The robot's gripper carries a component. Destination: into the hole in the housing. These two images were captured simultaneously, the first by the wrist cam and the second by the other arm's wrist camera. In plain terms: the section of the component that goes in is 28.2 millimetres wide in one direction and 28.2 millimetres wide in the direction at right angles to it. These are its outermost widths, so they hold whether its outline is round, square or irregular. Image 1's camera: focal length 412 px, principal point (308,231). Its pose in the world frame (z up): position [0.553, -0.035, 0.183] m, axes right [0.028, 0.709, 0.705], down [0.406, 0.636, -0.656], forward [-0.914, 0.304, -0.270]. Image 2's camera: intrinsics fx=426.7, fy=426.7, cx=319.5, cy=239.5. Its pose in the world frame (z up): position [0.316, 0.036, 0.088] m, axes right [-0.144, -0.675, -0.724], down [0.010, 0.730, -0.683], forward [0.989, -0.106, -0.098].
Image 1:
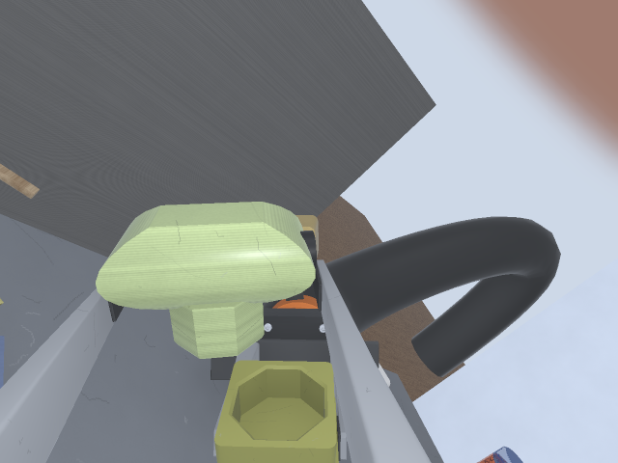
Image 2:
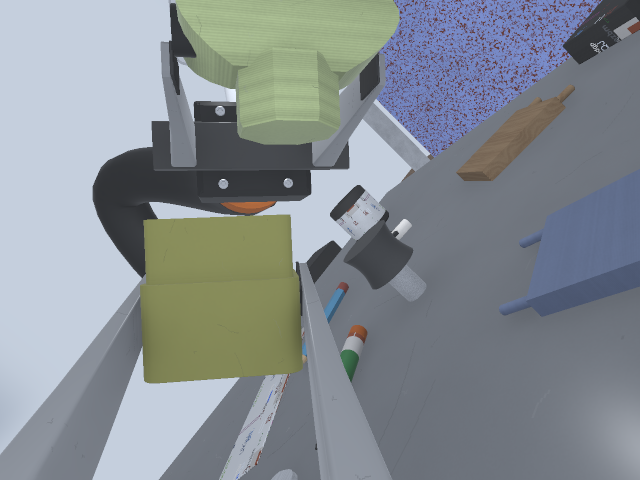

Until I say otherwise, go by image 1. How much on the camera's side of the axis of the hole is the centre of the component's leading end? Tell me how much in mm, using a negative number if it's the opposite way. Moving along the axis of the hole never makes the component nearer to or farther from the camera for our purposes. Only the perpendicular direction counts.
-9.3
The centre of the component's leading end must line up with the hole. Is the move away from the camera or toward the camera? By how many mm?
Toward, 9.3 mm
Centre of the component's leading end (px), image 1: (221,330)
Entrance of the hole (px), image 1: (279,398)
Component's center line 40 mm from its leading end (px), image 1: (210,219)
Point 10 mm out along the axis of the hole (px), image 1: (279,376)
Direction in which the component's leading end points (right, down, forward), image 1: [-0.01, 0.91, 0.41]
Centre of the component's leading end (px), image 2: (288,133)
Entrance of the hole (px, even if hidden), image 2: (226,220)
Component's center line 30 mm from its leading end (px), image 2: (283,30)
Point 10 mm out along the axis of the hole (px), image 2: (224,187)
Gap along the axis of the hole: 24.2 mm
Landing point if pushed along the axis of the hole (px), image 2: (292,217)
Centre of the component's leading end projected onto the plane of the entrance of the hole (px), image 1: (226,385)
